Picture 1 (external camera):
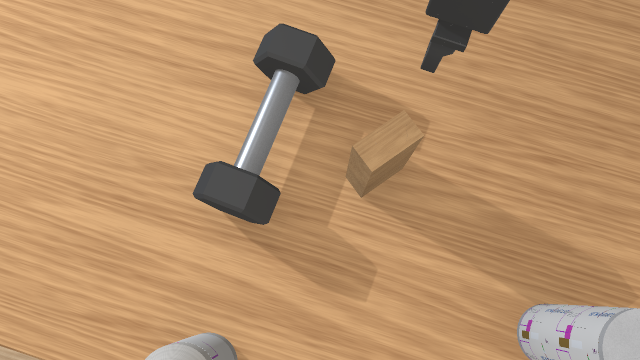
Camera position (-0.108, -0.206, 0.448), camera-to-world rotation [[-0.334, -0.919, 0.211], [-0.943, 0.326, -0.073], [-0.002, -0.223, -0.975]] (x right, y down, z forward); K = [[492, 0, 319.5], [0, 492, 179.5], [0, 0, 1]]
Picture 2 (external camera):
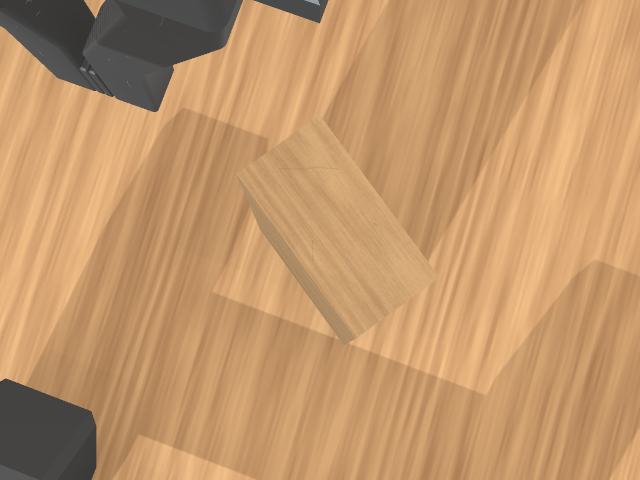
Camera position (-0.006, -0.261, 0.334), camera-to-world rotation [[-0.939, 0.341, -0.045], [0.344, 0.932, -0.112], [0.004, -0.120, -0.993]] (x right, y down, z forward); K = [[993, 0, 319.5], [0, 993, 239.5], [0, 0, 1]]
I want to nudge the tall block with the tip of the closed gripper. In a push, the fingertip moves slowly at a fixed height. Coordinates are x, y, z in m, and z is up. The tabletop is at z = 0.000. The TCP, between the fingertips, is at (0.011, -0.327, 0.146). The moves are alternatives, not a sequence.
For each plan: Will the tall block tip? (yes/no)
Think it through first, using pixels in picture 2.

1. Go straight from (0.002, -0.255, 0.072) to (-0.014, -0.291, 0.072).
Center of mass: (333, 249)
Path: (292, 394) to (306, 245)
The push is 0.072 m up, and the edge of the base is 0.014 m past the center of mass.
Tipping takes table friction over about 0.2, and most tables have more.
Answer: yes

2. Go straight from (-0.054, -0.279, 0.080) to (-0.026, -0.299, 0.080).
Center of mass: (333, 249)
Path: (467, 232) to (336, 197)
The push is 0.080 m up, and the edge of the base is 0.014 m past the center of mass.
Tipping takes table friction over about 0.2, and most tables have more.
Answer: yes
